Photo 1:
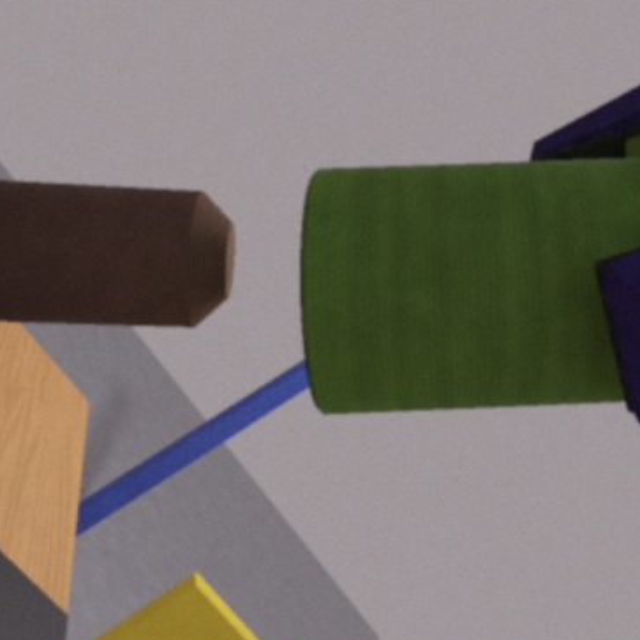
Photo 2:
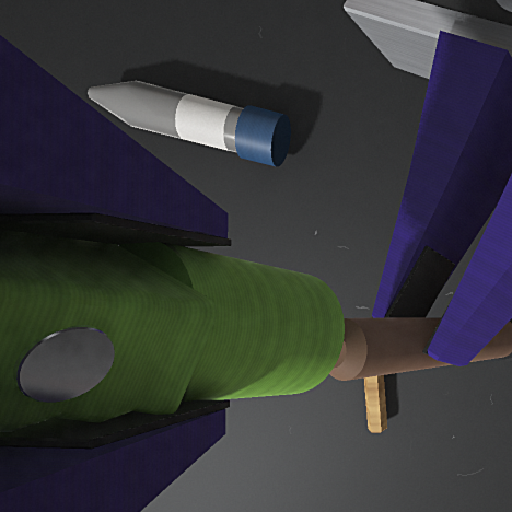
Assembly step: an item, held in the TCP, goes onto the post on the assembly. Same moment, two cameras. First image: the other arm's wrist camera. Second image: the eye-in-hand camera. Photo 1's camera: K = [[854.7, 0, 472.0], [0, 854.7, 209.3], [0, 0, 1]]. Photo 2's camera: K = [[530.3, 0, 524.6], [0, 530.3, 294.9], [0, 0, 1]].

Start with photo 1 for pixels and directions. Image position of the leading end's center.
(319, 290)

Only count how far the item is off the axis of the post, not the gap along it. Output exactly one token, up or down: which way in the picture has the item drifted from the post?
down

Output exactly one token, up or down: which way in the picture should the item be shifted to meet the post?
up

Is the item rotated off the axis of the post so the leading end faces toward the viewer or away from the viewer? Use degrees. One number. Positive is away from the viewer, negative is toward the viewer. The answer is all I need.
7.8

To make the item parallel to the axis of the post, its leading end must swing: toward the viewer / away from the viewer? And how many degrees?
toward, 7.8 degrees

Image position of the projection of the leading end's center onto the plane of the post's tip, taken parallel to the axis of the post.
(225, 286)

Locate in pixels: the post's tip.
(230, 260)

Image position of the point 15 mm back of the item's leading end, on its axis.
(558, 281)

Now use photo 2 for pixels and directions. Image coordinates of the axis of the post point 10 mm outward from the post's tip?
(268, 354)

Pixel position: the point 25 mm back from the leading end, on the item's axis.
(76, 317)

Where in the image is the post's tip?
(332, 350)

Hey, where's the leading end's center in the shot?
(295, 332)

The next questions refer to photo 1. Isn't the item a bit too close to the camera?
Yes

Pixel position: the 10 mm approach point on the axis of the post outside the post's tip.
(387, 266)

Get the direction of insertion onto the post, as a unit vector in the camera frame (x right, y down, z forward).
[-0.99, -0.05, -0.16]

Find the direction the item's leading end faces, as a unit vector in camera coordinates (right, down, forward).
[-1.00, 0.03, -0.03]

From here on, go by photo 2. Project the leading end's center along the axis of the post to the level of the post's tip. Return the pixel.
(330, 331)
